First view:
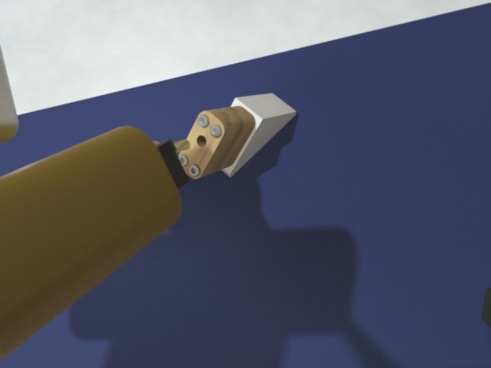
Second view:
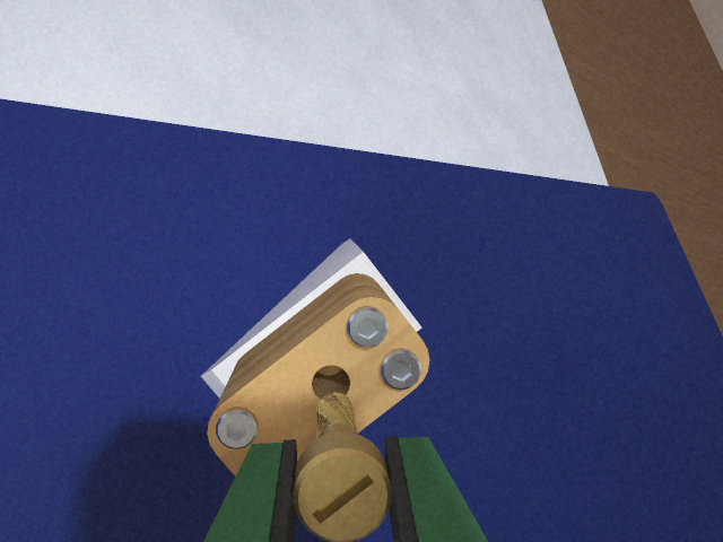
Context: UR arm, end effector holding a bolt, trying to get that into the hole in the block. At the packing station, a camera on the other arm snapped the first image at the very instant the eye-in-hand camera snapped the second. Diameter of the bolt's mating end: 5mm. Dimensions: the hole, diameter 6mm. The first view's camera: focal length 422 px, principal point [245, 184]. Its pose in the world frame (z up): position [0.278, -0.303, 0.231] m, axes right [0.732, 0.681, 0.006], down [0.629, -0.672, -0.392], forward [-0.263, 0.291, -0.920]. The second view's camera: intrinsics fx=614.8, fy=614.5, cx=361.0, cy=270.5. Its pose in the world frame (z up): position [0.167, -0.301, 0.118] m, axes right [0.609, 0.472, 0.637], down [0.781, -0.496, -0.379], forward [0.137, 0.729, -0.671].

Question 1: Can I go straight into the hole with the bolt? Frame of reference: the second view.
Yes. It's lined up and straight, so push it straight in.

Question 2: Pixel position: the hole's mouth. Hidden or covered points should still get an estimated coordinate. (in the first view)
[201, 141]

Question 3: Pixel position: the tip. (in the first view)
[186, 144]

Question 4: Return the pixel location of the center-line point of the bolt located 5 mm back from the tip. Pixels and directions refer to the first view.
[179, 146]

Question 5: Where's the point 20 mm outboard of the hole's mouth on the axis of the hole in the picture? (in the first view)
[176, 147]

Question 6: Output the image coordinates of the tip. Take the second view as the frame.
[334, 409]

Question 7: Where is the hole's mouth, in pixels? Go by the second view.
[331, 383]

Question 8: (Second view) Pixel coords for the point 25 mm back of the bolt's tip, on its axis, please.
[342, 493]

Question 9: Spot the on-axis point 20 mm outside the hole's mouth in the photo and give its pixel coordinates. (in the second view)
[335, 430]

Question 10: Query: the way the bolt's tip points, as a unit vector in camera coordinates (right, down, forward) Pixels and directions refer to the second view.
[-0.07, -0.10, 0.99]

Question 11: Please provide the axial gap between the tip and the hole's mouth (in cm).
1.25 cm

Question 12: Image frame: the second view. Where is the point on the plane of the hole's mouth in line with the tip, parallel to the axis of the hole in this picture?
[332, 382]

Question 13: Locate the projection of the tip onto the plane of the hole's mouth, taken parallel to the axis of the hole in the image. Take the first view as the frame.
[201, 140]
